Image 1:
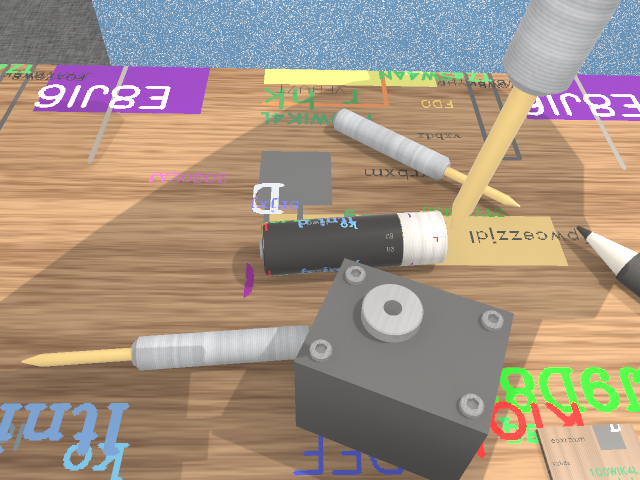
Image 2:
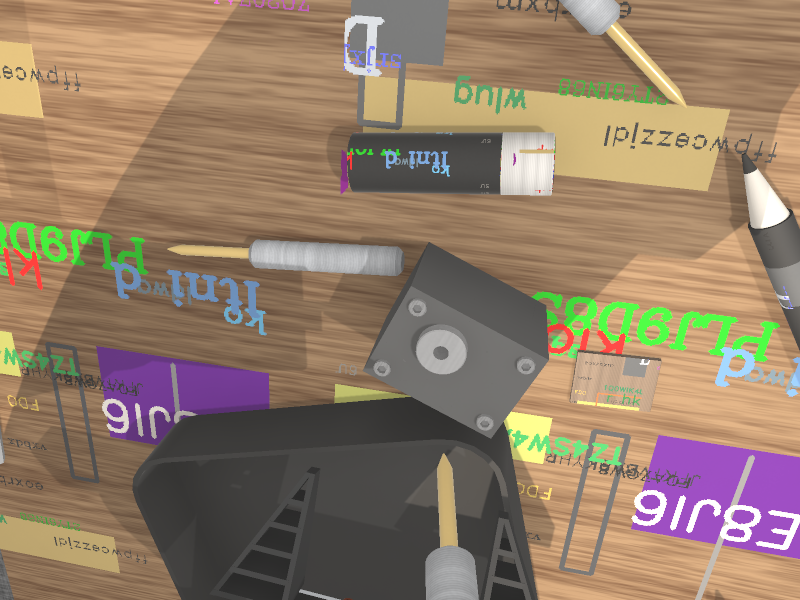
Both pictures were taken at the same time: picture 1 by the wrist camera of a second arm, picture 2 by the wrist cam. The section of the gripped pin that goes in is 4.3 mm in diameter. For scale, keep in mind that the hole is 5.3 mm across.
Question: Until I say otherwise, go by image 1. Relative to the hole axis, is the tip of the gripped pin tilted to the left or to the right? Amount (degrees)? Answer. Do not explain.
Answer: 8.7° left
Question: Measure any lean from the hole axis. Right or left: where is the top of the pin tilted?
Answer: right
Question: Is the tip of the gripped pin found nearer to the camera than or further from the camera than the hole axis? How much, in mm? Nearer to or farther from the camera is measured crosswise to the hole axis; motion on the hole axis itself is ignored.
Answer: 5.5 mm nearer
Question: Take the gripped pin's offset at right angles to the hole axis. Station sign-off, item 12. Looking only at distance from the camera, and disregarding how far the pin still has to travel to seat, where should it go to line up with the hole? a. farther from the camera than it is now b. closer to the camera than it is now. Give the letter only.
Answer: a
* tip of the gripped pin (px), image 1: (451, 228)
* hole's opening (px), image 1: (392, 307)
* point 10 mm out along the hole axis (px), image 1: (397, 286)
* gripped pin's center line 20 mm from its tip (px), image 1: (489, 158)
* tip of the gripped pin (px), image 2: (443, 454)
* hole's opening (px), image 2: (440, 353)
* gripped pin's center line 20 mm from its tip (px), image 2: (446, 505)
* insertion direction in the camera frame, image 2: [0.18, -0.42, 0.89]
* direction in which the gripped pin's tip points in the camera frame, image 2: [0.02, -0.44, 0.90]
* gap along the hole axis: 42.1 mm
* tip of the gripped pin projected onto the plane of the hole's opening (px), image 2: (458, 376)
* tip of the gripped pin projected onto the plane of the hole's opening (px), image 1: (420, 332)
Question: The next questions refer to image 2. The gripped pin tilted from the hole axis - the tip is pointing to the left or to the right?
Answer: left
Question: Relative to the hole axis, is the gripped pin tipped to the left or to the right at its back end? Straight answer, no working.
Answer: right
